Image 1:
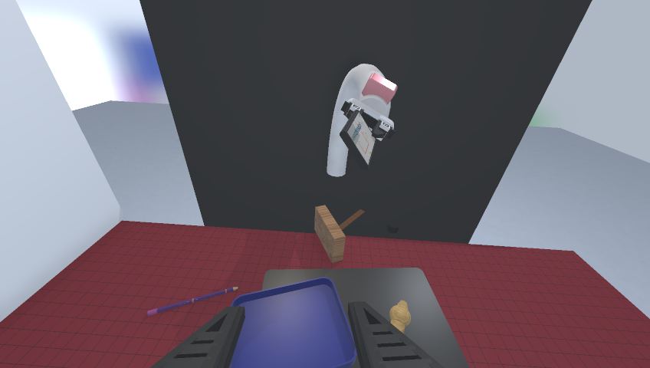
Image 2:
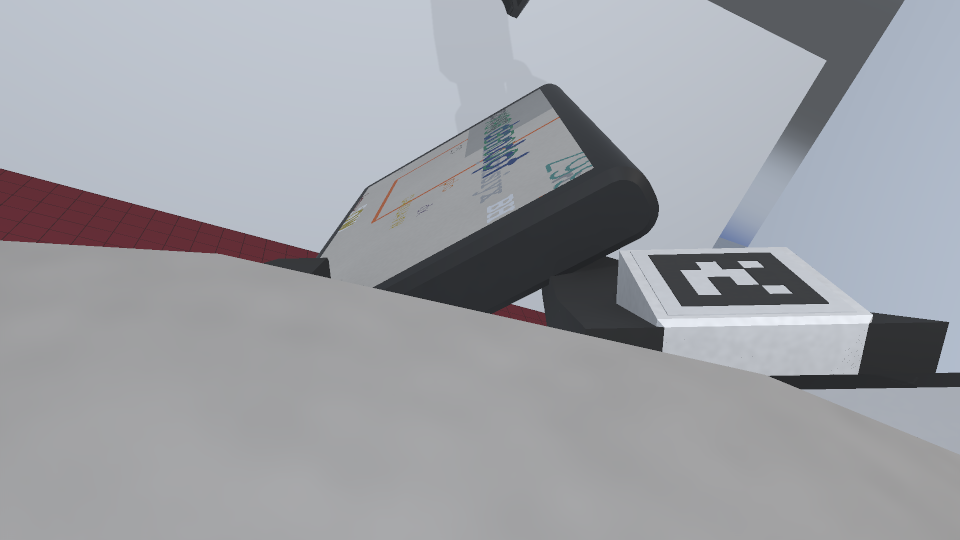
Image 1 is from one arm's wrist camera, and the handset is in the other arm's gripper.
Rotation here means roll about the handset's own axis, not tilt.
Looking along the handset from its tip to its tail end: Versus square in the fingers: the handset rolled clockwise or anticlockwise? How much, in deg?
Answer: 28° clockwise
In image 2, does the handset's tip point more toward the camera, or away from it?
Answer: Away
